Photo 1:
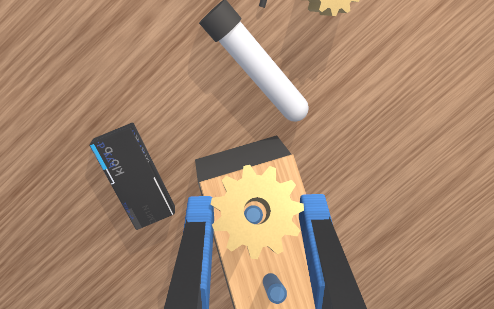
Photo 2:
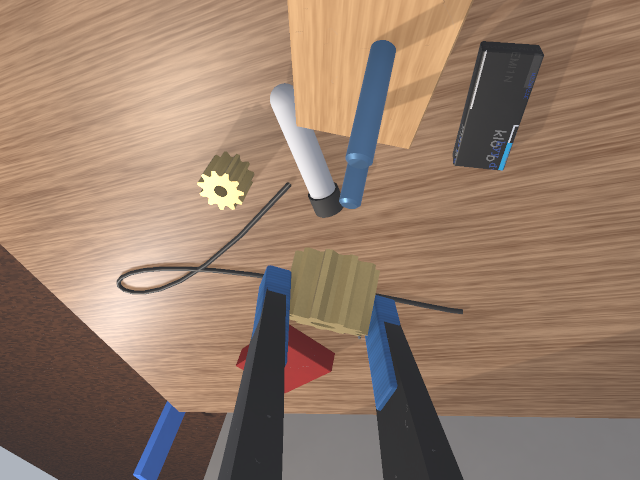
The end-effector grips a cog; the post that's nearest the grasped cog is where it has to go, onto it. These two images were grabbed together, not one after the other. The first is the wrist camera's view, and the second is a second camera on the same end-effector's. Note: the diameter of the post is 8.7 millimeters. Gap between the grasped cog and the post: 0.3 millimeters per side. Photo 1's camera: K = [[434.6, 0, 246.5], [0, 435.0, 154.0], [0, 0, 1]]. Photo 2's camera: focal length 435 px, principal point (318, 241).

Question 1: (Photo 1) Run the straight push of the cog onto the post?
Yes. It's lined up and straight, so push it straight on.
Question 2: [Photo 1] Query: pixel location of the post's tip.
(253, 214)
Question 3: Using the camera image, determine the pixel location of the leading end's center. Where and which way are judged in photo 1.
(254, 212)
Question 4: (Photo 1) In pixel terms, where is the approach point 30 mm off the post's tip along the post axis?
(255, 212)
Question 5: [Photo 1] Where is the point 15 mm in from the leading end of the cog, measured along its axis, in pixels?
(256, 211)
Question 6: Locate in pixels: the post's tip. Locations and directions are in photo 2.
(349, 205)
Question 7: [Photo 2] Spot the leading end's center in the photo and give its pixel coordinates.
(337, 262)
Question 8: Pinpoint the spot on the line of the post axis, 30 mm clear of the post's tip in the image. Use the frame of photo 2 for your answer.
(333, 279)
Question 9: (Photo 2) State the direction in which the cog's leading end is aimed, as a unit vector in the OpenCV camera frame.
[0.22, -0.93, 0.28]
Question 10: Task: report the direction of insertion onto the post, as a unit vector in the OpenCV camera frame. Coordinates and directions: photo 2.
[0.22, -0.93, 0.28]
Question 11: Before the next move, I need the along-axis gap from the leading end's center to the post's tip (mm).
23
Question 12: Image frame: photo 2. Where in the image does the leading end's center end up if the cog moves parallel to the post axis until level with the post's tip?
(349, 206)
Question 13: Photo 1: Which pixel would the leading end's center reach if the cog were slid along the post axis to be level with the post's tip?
(253, 214)
